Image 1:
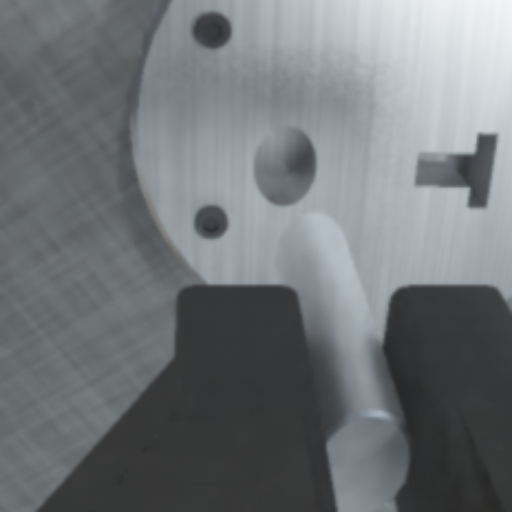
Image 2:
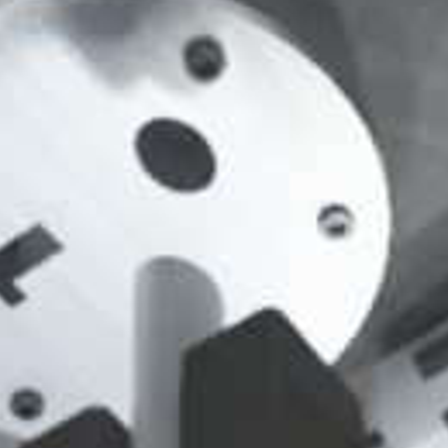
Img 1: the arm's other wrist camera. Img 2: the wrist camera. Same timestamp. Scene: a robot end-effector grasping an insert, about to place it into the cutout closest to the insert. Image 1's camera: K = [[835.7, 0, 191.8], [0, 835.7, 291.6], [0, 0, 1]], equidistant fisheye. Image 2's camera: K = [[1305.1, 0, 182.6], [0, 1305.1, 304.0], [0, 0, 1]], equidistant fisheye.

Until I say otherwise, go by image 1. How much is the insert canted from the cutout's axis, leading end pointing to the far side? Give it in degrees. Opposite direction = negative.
0

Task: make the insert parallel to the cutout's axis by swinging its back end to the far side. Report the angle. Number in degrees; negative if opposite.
0

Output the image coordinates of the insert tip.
[310, 257]

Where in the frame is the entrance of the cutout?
[285, 166]

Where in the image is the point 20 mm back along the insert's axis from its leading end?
[337, 362]

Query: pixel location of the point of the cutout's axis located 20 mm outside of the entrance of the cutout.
[302, 229]

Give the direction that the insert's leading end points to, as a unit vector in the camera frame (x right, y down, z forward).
[0.00, -0.51, 0.86]

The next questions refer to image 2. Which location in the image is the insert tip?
[179, 293]

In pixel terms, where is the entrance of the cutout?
[175, 156]

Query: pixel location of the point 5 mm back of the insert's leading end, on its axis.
[180, 324]

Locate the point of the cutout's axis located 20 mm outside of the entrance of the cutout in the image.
[179, 255]

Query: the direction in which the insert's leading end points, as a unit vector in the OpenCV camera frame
[-0.02, -0.61, 0.79]

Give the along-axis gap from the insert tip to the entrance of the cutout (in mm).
26.6

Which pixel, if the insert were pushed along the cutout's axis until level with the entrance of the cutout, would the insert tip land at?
[174, 156]

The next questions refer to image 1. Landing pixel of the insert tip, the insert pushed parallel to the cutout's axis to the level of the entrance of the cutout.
[286, 167]
